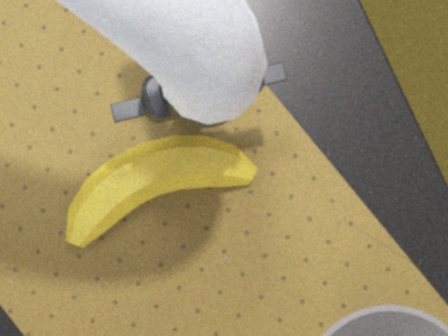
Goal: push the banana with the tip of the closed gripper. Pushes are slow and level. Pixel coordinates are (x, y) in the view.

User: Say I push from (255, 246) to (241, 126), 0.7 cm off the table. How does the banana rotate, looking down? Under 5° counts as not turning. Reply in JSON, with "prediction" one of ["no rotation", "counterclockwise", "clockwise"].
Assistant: {"prediction": "counterclockwise"}
